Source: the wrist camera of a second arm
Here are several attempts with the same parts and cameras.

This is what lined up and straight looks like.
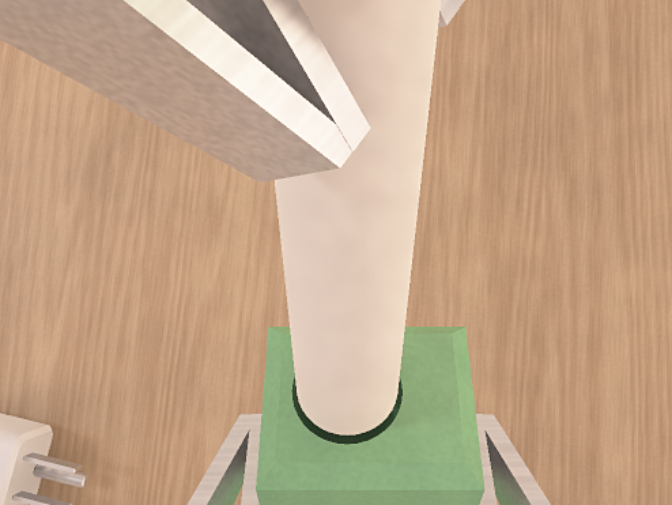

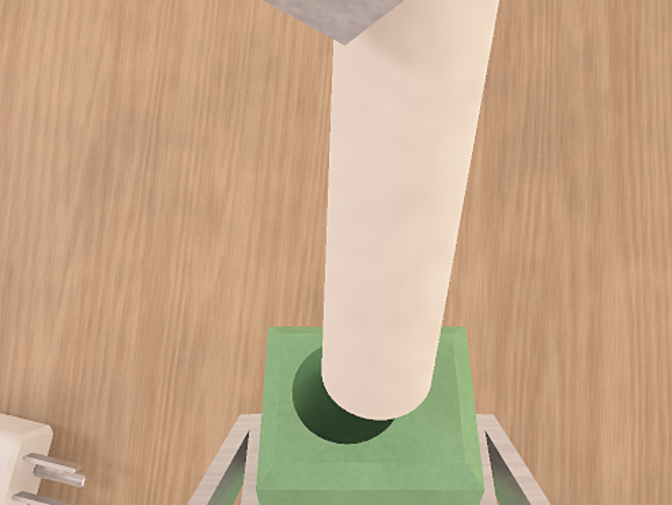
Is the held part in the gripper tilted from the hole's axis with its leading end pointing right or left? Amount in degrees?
2 degrees left
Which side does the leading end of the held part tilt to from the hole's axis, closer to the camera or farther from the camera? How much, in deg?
10 degrees closer
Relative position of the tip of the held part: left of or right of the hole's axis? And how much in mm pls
4 mm right
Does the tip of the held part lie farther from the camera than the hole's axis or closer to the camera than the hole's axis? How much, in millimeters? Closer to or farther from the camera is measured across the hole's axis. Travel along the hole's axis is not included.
2 mm closer
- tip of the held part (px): [376, 377]
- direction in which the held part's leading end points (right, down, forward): [-0.04, 0.79, 0.61]

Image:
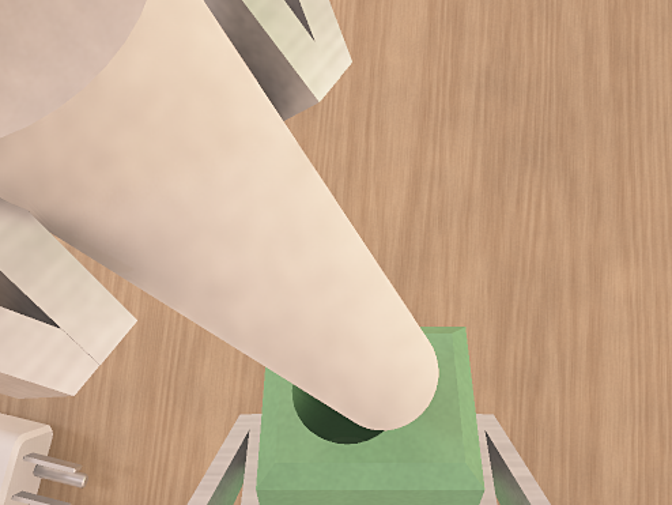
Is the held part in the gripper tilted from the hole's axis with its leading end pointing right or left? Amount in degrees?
14 degrees right
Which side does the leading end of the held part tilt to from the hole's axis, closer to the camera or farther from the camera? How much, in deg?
16 degrees farther
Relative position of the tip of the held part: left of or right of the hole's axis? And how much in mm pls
5 mm right
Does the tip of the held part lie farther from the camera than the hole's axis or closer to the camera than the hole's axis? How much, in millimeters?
2 mm closer
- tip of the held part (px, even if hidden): [385, 374]
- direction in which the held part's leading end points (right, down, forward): [0.26, 0.44, 0.86]

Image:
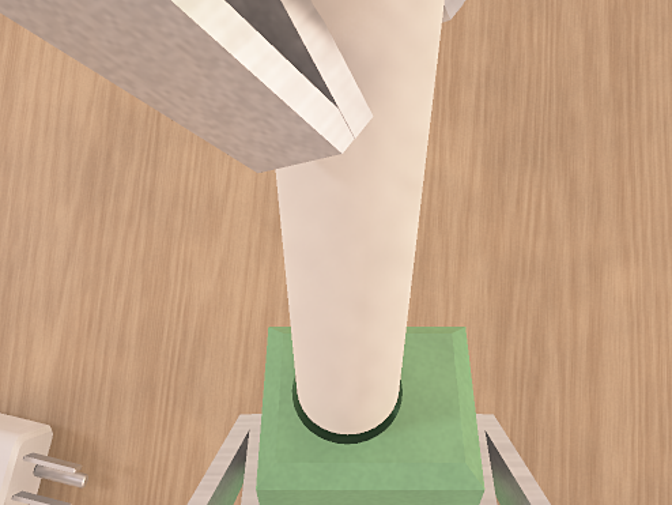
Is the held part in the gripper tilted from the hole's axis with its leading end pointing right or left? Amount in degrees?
0 degrees
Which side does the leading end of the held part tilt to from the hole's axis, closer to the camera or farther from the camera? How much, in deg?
0 degrees
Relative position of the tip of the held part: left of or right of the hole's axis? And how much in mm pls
0 mm
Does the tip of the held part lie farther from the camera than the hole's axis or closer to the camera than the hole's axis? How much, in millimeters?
0 mm
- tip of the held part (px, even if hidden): [347, 388]
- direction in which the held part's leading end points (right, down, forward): [0.00, 0.67, 0.74]

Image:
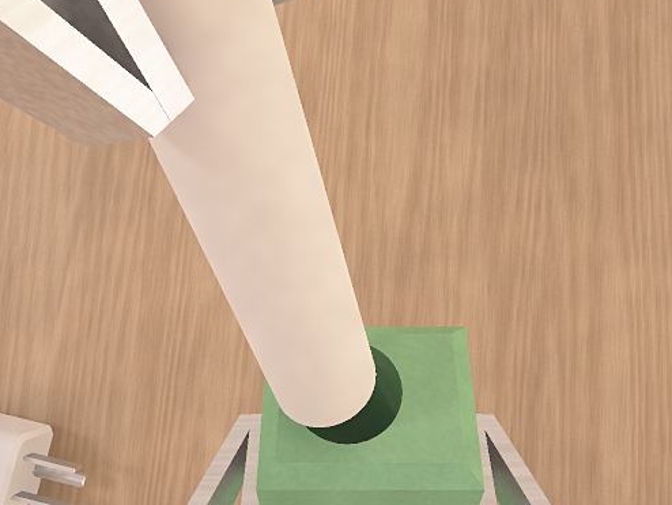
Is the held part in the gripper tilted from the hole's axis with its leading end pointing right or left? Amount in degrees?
10 degrees right
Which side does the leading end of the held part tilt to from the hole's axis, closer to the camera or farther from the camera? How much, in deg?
2 degrees closer
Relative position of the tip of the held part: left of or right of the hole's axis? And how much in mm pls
3 mm left
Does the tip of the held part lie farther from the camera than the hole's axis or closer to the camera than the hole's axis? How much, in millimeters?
0 mm
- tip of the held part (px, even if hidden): [326, 382]
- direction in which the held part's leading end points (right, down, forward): [0.17, 0.69, 0.71]

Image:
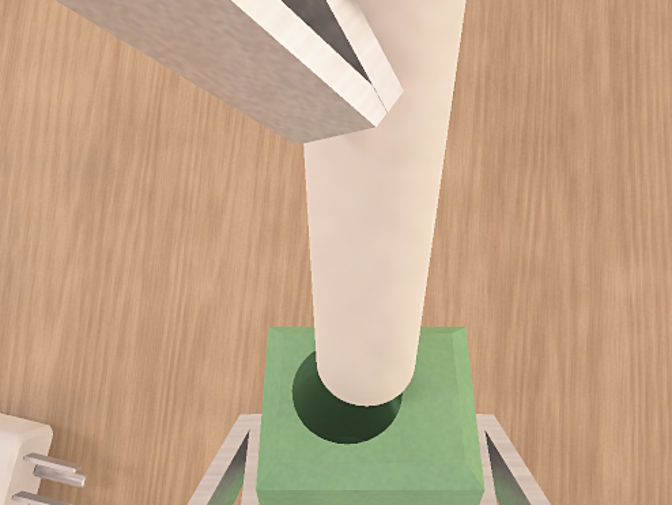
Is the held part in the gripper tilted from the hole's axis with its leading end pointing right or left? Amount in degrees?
0 degrees
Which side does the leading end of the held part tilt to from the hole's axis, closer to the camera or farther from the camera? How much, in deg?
0 degrees
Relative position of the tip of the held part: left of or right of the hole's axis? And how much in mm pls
2 mm right
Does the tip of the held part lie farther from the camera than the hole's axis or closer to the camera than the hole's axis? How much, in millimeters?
4 mm farther
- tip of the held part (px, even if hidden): [365, 362]
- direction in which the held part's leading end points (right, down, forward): [0.00, 0.67, 0.74]

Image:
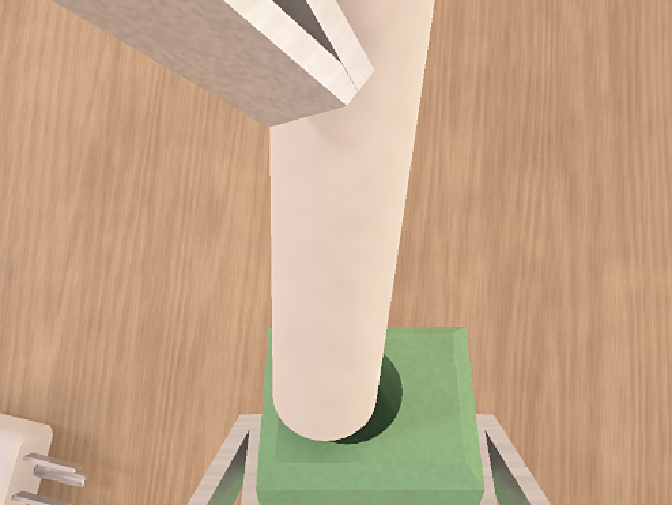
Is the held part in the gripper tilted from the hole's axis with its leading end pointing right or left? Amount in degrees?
3 degrees left
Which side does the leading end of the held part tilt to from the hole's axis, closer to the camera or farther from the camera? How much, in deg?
7 degrees closer
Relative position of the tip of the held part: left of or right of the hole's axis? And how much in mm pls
3 mm left
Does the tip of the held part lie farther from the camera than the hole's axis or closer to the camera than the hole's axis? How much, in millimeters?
2 mm closer
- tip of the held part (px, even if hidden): [324, 397]
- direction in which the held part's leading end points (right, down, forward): [-0.06, 0.76, 0.65]

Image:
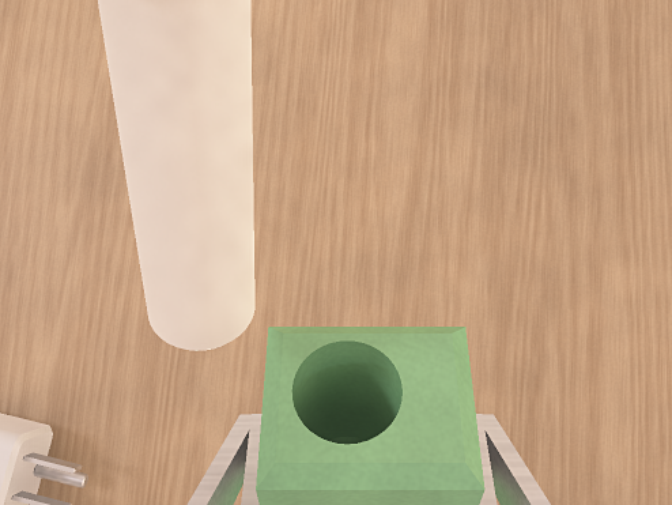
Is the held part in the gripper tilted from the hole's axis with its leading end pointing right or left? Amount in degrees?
5 degrees left
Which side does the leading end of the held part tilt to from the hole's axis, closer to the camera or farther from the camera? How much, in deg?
6 degrees closer
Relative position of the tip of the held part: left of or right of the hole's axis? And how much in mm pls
17 mm left
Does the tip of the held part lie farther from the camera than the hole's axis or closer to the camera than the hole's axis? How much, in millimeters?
8 mm farther
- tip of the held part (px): [202, 311]
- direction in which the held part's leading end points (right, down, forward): [-0.07, 0.75, 0.65]
